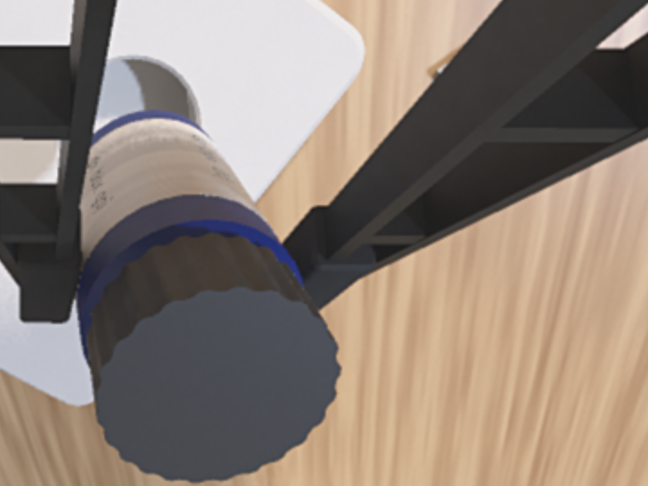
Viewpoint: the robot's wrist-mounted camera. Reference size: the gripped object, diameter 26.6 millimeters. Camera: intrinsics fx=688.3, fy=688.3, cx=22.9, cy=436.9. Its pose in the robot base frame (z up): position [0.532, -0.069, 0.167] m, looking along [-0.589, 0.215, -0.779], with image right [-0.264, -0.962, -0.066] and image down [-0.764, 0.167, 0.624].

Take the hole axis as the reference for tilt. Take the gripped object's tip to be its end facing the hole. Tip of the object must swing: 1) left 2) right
2
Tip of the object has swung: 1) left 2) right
1
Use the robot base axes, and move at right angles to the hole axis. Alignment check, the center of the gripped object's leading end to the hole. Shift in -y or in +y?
+y
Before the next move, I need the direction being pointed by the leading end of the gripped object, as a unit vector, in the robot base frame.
[0.04, 0.06, -1.00]
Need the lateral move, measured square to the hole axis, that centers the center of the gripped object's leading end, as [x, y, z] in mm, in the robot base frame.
[0.0, 0.9, 0.0]
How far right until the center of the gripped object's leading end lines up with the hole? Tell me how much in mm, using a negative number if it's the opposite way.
-0.9
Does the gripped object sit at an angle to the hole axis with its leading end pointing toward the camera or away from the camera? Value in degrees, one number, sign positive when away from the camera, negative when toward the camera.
-2
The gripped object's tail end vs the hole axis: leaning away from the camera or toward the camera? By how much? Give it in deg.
2 deg away
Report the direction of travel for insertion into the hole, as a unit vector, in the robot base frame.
[0.00, 0.00, -1.00]
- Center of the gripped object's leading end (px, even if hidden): (141, 190)
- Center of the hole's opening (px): (126, 137)
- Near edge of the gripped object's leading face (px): (129, 123)
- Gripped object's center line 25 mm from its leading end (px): (165, 255)
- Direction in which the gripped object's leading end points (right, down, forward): [0.00, -0.64, 0.77]
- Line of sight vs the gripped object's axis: 22 deg
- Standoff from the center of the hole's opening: 32.5 mm
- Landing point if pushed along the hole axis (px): (131, 136)
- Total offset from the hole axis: 0.9 mm
